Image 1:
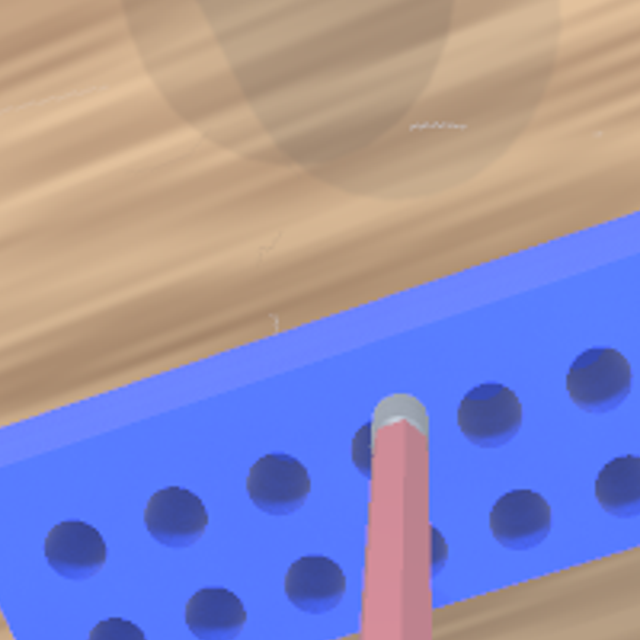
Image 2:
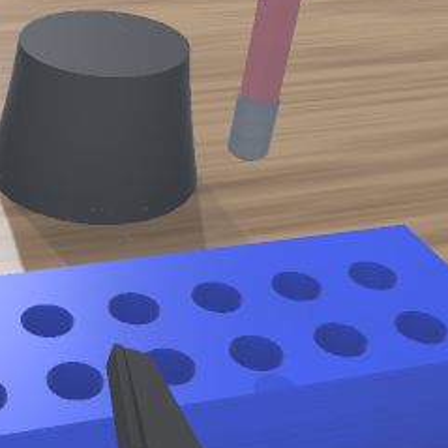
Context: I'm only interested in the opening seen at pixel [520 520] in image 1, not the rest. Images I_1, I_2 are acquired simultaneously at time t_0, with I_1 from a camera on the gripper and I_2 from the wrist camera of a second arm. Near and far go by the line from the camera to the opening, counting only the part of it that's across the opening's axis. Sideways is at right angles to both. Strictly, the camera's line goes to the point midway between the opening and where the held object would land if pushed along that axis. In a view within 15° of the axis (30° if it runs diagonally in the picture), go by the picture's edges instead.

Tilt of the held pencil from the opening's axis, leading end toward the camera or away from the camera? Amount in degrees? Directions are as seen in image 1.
Toward, 3°
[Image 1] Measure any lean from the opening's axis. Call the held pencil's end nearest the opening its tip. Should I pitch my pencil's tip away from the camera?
Yes.
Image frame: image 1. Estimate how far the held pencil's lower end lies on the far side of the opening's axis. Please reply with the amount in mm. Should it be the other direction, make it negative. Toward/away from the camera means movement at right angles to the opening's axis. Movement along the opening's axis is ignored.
-27
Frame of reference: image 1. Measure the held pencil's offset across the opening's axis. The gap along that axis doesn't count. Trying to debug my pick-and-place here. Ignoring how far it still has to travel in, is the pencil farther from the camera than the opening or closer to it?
Closer
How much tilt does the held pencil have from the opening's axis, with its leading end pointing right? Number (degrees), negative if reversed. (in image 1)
1
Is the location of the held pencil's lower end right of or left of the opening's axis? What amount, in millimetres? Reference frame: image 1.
Left, 16 mm
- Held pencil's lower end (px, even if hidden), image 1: (400, 419)
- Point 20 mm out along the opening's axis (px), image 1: (530, 558)
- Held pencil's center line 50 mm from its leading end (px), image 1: (397, 545)
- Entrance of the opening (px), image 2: (340, 339)
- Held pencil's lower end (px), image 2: (247, 152)
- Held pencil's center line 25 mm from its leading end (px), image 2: (272, 32)
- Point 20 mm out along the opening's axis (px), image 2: (368, 256)
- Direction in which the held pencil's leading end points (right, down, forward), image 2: [-0.02, 0.73, 0.68]
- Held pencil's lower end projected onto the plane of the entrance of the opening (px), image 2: (223, 265)
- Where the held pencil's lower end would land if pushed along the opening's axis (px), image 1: (399, 378)
